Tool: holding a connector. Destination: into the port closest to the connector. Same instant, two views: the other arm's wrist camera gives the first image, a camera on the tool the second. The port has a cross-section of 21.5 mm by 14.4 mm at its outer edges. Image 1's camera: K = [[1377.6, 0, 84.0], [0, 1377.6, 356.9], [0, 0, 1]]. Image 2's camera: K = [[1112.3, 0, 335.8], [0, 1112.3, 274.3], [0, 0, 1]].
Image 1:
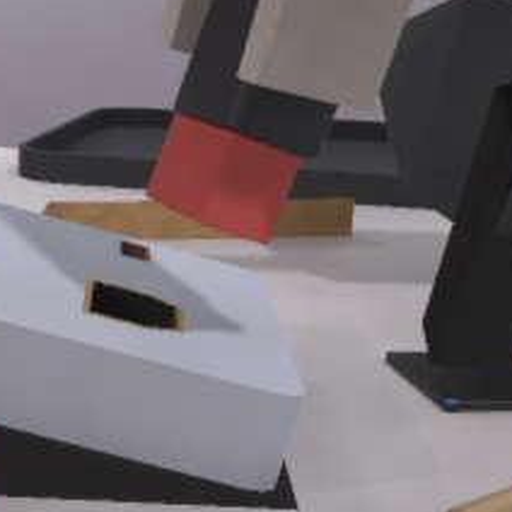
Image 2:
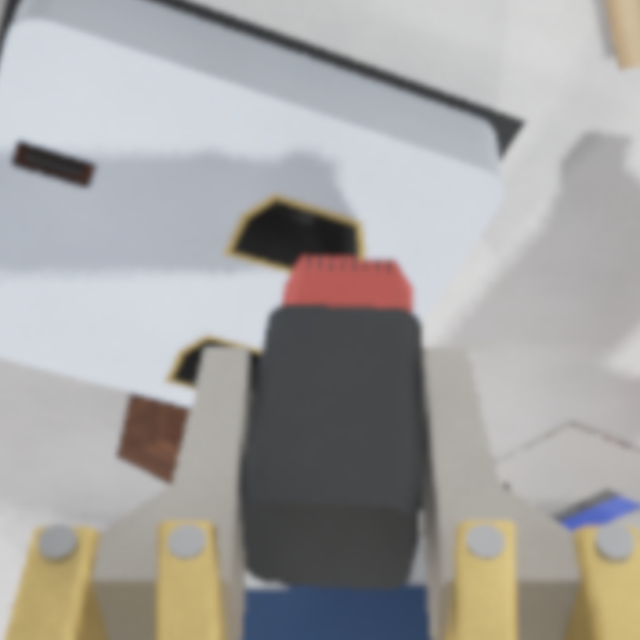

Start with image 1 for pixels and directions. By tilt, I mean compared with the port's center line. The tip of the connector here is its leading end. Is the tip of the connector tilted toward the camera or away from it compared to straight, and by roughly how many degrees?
Toward the camera, 6°

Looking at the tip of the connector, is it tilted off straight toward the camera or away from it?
Toward
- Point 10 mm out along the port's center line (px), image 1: x=150, y=249

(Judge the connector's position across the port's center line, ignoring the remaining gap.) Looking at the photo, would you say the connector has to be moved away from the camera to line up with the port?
Yes
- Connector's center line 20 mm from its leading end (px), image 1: x=255, y=99
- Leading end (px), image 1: x=209, y=222
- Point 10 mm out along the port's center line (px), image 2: x=300, y=279
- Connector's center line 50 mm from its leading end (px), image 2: x=329, y=529
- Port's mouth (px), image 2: x=301, y=241
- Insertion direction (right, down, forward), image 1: [-0.26, 0.93, 0.28]

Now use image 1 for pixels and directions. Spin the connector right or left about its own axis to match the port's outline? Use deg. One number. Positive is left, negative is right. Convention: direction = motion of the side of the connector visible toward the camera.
+22
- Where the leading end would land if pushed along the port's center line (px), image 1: x=178, y=327

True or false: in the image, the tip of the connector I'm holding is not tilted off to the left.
False

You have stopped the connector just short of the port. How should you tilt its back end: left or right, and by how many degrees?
Left, 4°
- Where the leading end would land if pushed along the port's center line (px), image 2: x=348, y=221
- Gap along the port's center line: 17.6 mm
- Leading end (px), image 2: x=348, y=291
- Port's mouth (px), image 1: x=134, y=307

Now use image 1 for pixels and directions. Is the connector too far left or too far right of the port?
right

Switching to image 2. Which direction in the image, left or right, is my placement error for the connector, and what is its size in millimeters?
Right, 8.1 mm

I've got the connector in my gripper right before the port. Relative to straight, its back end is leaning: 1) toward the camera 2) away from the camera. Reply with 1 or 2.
1

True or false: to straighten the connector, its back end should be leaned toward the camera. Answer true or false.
false
